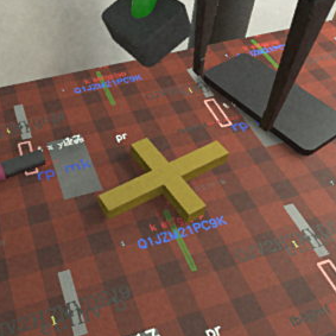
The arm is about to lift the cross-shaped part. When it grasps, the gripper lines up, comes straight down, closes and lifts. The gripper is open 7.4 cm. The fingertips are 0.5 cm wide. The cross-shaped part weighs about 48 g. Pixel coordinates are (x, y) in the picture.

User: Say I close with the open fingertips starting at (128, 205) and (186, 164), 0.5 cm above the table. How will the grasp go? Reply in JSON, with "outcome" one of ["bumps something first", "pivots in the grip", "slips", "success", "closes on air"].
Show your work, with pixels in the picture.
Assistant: Way in: a finger hits the cross-shaped part at (187, 156).
Answer: {"outcome": "bumps something first"}
